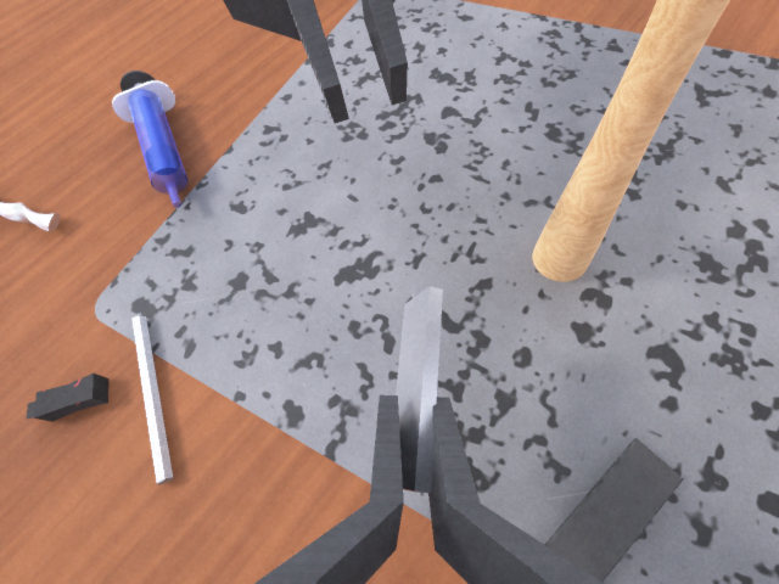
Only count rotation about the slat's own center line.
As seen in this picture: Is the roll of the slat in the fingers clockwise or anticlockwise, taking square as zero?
clockwise

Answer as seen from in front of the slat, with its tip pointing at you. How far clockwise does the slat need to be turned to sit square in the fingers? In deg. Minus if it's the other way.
+19

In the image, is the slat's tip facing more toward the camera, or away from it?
away

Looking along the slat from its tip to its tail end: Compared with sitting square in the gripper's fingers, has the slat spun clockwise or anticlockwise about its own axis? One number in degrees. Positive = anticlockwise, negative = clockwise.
+19
